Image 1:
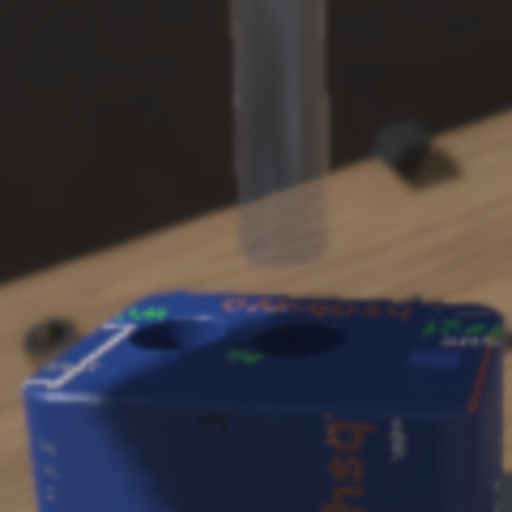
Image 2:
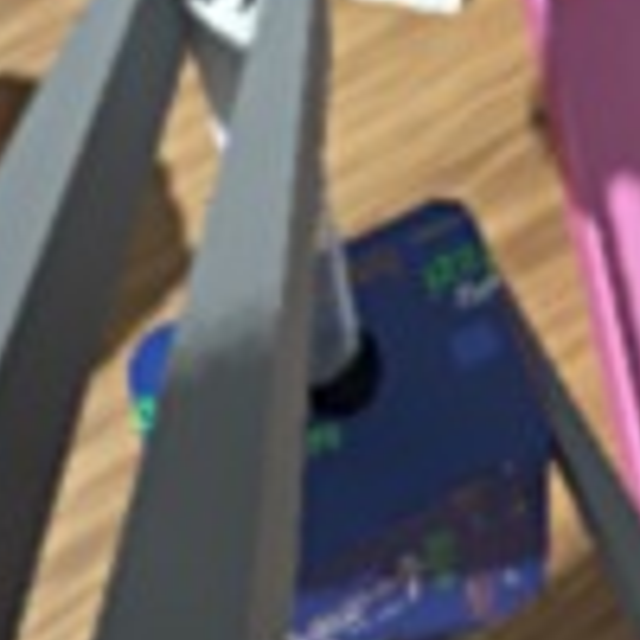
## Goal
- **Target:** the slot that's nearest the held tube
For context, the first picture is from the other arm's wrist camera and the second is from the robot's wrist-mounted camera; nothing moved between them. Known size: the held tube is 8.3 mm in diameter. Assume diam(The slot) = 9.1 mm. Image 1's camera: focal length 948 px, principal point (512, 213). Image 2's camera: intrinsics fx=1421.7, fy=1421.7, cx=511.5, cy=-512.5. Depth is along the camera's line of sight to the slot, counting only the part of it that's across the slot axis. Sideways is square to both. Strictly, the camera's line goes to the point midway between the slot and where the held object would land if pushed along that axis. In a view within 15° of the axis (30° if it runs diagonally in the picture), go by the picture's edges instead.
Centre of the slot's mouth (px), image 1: (298, 337)
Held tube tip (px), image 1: (284, 256)
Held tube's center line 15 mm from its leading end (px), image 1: (281, 104)
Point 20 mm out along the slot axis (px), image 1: (289, 139)
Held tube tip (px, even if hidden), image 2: (317, 342)
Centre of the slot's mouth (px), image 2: (339, 370)
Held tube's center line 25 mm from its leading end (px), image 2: (293, 239)
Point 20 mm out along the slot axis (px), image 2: (321, 302)
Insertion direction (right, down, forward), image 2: [0.01, 0.75, 0.66]
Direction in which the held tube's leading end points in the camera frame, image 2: [0.00, 0.77, 0.64]
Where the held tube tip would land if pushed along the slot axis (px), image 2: (325, 368)
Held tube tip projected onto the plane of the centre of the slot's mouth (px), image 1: (287, 334)
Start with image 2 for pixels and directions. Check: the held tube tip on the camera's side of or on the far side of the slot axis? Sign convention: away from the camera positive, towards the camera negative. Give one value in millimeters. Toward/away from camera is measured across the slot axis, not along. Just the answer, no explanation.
0.7
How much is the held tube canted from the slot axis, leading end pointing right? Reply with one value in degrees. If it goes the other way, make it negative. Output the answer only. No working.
-1
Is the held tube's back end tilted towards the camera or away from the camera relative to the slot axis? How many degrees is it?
1° away
